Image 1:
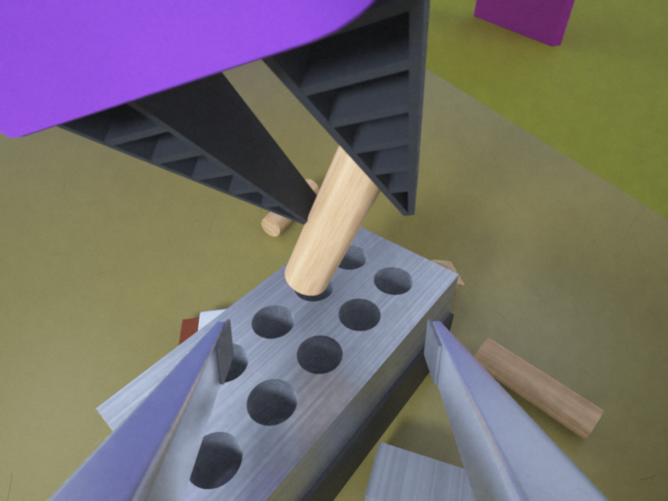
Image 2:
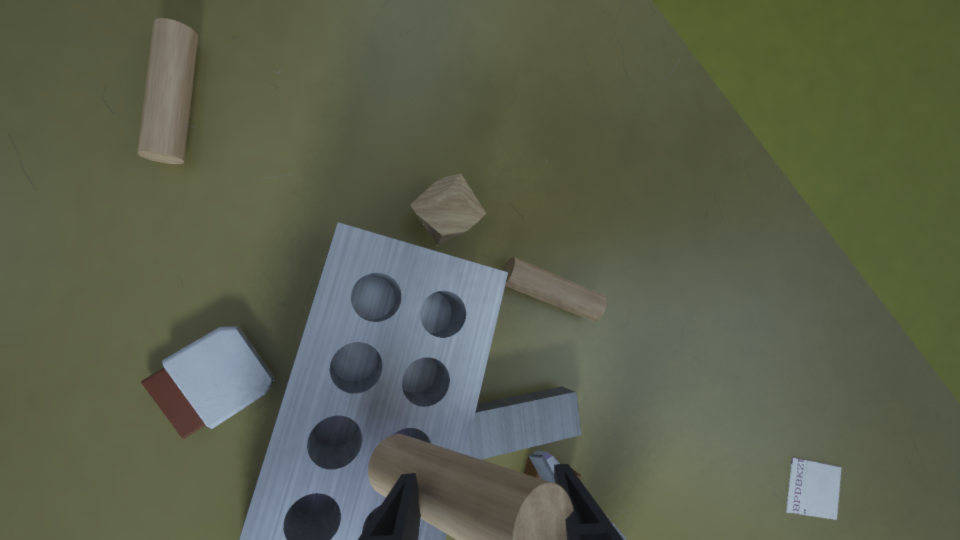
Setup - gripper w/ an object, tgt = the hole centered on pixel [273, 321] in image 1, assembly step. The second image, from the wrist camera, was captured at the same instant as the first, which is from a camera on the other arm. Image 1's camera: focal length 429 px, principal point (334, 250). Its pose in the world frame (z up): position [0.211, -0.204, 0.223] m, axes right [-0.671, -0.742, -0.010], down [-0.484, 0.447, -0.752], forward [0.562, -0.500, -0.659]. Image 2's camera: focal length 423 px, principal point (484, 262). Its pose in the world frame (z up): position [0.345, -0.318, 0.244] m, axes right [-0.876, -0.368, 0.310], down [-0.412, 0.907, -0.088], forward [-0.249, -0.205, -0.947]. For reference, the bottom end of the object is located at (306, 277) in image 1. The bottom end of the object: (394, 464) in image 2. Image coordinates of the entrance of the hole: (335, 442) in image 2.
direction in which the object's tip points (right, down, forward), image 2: [-0.63, 0.16, 0.76]
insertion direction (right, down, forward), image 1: [0.01, 0.75, 0.66]
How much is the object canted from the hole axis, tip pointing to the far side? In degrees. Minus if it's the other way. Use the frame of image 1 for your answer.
8
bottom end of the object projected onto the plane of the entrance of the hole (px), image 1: (310, 331)
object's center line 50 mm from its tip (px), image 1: (353, 182)
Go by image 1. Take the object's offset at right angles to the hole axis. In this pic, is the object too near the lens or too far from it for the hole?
Too near
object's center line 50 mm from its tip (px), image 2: (495, 509)
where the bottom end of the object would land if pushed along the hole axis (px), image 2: (385, 432)
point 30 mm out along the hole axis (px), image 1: (265, 275)
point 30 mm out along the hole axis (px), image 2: (333, 472)
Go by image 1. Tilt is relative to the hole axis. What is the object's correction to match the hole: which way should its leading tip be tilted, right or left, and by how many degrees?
Right, 20 degrees
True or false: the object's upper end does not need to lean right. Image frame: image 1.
true
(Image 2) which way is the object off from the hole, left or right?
right
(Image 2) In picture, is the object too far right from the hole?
Yes
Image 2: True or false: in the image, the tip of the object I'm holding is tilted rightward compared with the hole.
False
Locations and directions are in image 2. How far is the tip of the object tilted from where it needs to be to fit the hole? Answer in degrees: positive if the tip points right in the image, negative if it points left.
-21°
